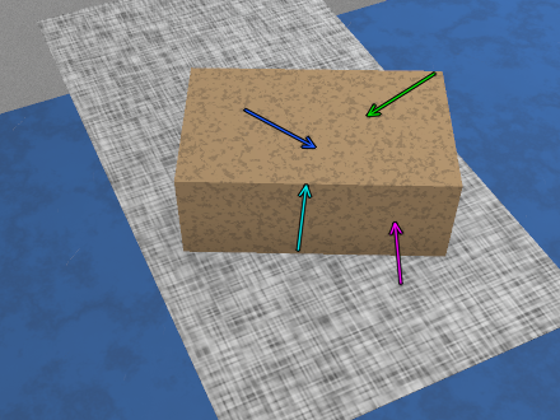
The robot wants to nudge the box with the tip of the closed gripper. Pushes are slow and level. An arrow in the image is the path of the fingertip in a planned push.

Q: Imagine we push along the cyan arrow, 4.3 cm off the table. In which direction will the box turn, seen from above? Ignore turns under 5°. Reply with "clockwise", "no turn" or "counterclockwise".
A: no turn
